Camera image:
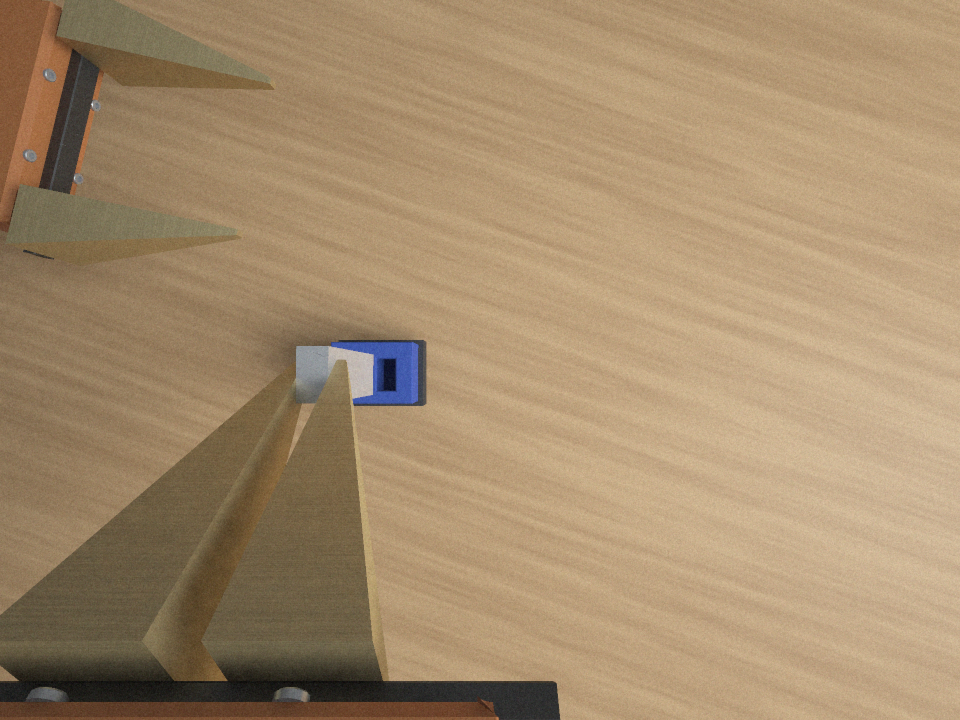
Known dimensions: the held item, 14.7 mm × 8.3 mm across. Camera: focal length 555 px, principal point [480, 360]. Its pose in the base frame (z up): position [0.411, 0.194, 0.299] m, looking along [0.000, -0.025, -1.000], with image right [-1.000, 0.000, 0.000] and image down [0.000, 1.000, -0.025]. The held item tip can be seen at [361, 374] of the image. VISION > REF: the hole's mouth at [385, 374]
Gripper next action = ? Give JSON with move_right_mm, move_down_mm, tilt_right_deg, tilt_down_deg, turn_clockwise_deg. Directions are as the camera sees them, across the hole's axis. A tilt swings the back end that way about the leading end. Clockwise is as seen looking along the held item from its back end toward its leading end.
{"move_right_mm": -0.2, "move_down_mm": 0.1, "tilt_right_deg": 0, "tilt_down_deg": 0, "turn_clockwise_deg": 0}
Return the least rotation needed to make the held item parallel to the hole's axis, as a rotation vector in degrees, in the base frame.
[0, 0, 0]
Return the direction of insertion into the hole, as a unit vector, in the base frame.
[0.00, 0.00, -1.00]
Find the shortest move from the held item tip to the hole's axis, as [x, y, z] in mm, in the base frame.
[0.2, 0.1, 0.0]
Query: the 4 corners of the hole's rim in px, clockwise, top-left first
[376, 358], [395, 358], [395, 391], [376, 391]
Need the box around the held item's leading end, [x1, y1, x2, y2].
[350, 354, 373, 394]
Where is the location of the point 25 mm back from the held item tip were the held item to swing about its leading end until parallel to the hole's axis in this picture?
[345, 374]
